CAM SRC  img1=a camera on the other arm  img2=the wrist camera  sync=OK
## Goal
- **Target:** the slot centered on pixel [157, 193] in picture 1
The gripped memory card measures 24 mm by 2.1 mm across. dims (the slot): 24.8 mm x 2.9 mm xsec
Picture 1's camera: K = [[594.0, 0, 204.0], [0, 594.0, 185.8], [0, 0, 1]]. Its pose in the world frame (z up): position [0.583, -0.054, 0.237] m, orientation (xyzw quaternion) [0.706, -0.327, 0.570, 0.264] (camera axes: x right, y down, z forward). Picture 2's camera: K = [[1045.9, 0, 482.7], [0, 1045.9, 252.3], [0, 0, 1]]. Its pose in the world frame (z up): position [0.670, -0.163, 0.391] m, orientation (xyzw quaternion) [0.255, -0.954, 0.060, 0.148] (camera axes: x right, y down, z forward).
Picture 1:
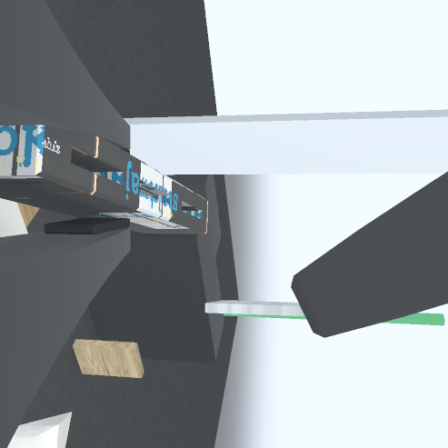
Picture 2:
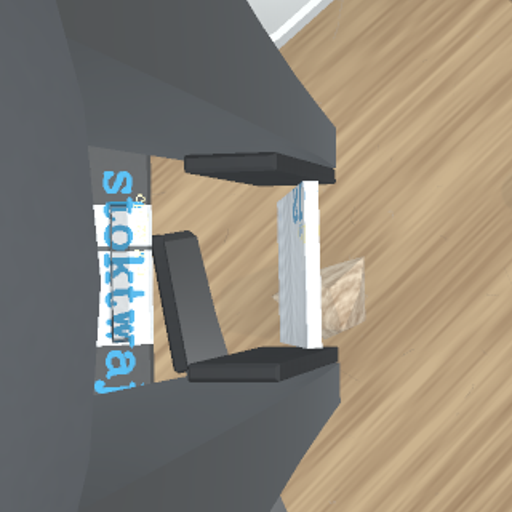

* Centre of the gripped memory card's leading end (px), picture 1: [214, 305]
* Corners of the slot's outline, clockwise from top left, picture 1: [140, 179], [171, 195], [171, 205], [140, 192]
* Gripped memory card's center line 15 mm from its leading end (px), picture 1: [277, 308]
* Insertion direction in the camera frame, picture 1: [-0.97, 0.01, 0.24]
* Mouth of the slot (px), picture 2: [119, 273]
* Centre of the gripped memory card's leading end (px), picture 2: [284, 272]
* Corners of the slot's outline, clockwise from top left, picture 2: [109, 203], [126, 203], [128, 342], [111, 343]
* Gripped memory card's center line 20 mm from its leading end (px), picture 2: [301, 267]
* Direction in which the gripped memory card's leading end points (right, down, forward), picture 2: [-0.31, 0.05, 0.95]
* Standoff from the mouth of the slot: 15.5 mm
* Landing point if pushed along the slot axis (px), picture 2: [274, 271]
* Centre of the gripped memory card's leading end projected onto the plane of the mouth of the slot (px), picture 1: [152, 303]

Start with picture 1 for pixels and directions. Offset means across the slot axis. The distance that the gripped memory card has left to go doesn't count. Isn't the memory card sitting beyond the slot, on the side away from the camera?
No

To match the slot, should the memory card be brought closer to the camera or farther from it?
Farther

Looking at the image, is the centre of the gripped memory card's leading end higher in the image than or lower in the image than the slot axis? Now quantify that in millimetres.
27.2 mm lower

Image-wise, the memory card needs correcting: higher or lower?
Higher

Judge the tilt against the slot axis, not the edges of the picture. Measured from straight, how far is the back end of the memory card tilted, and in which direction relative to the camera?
2°, away from the camera

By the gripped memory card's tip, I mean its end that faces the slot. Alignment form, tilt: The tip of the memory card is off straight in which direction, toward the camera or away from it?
The tip is off straight by 2° toward the camera.
